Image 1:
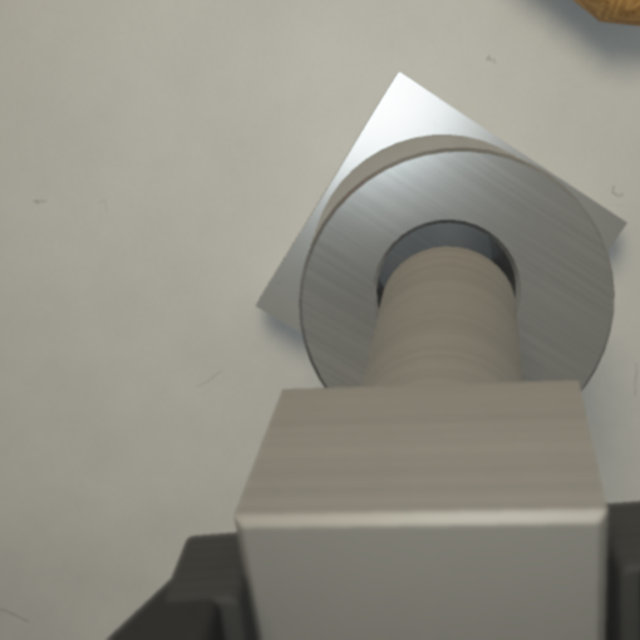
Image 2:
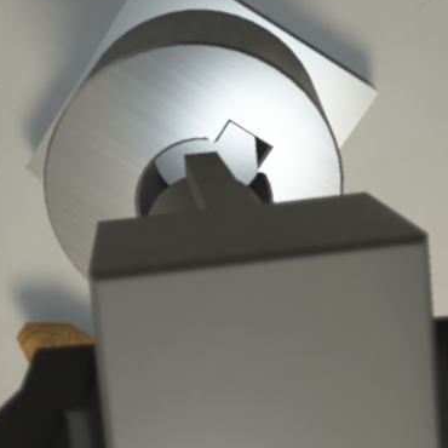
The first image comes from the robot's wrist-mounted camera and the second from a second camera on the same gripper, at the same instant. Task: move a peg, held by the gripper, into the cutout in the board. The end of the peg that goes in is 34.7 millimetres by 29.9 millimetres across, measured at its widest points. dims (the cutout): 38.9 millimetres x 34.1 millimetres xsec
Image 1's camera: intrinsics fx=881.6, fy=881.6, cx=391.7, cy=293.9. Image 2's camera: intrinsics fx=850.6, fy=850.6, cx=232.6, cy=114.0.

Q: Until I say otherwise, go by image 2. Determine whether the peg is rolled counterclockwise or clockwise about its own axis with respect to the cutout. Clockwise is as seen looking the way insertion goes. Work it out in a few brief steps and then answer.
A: Across its tip, its midline runs from (145, 241) to (269, 227)
Matched to the cutout, that would run from (154, 203) to (259, 264)
So it's rolled about 37° counterclockwise
Final answer: counterclockwise

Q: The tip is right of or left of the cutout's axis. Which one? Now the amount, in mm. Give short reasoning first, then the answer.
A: Tip at (207, 234), cutout at (204, 203)
Gap along the axis ≈ 18.0 mm
Pushed straight in, it lands at (209, 206)
Its miss has a component of 5.2 px right
Scale that way ≈ 3.87 px/mm
Offset = 5.2 / 3.87 = 1.3 mm
Final answer: 1.3 mm right

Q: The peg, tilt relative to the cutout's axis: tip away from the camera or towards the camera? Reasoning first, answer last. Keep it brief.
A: If it were straight, the peg would be seen about 24° from end-on
It's seen about 14° from end-on
Its tail end leans 24 - 14 = 10° towards the camera, so its tip points away from the camera
Final answer: away

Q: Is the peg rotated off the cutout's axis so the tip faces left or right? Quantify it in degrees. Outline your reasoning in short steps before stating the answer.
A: Tip at (207, 234)
50 mm back along its center line: (231, 298)
If it were straight, that would be at (201, 346)
The difference has a component of 26.9 px right
At about 5.53 px/mm, that's 26.9 / 5.53 = 4.9 mm
Its tail end leans asin(4.9 / 50) = 6° that way, so its tip points left
Final answer: 6° left

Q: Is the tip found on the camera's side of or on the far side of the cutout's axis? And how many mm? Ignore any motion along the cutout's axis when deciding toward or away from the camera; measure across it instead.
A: 0.6 mm to the far side
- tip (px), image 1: (448, 309)
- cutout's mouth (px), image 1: (446, 293)
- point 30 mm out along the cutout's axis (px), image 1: (459, 326)
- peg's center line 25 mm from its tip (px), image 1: (445, 363)
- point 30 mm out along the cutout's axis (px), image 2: (200, 253)
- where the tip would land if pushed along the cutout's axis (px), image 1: (441, 290)

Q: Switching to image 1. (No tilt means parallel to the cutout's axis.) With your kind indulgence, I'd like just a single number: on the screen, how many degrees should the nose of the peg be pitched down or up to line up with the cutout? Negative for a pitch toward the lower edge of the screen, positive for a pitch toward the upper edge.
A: -10°

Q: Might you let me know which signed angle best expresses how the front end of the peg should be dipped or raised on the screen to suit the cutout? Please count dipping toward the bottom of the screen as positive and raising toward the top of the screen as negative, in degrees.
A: +10°
